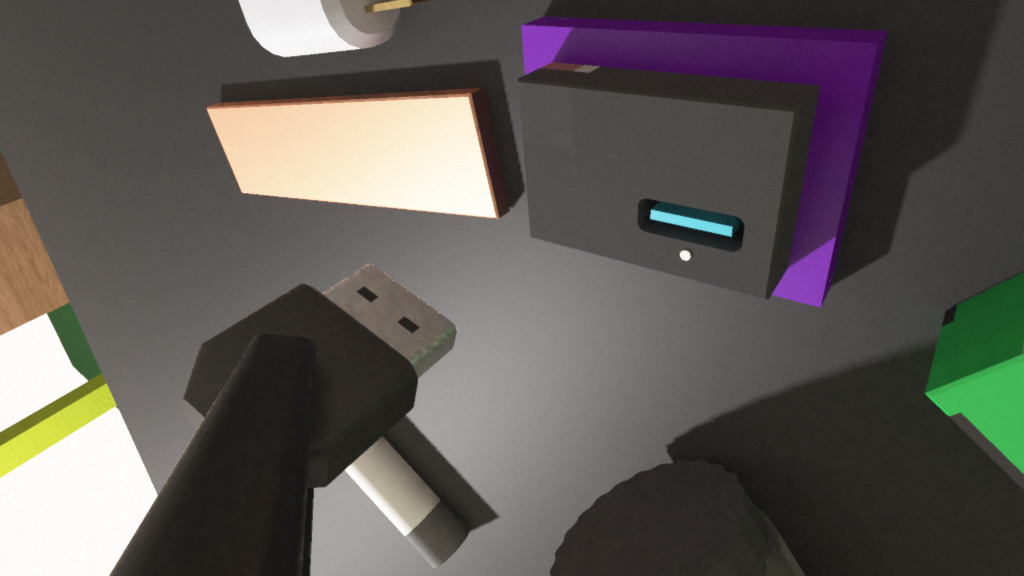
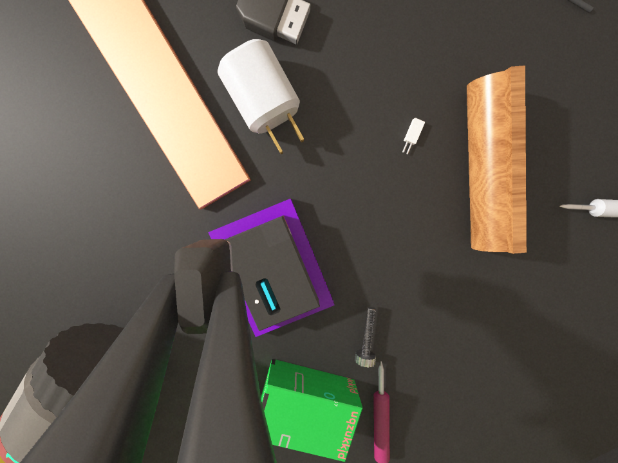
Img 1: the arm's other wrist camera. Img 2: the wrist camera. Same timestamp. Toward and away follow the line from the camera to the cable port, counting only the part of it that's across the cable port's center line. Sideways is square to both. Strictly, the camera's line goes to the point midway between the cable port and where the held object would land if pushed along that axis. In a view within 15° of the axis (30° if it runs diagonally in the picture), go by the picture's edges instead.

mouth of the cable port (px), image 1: (688, 224)
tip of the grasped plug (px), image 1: (410, 305)
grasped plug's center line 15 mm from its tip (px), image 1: (338, 358)
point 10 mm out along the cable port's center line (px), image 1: (665, 249)
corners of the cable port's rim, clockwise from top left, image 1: (638, 196), (745, 218), (741, 254), (637, 230)
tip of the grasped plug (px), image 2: (224, 267)
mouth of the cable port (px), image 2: (268, 297)
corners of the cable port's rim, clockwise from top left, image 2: (254, 282), (266, 277), (281, 311), (269, 316)
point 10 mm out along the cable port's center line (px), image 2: (265, 303)
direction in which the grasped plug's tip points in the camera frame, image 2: [-0.03, -0.11, 0.99]
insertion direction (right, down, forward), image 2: [-0.03, -0.11, 0.99]
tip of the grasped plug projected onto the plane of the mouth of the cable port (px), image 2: (245, 247)
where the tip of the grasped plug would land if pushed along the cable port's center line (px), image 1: (556, 196)
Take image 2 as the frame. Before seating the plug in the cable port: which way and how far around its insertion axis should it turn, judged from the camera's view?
counterclockwise 20.3°
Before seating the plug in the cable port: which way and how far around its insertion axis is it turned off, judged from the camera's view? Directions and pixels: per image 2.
clockwise 20.3°
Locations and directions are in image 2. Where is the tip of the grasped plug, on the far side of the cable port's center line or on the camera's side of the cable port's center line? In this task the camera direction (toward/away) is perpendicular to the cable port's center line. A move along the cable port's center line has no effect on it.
camera's side
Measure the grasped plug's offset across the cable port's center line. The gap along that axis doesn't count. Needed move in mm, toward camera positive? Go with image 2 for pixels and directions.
-16.9 mm
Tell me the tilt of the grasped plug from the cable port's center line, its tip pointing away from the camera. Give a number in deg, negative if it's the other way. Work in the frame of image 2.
0.0
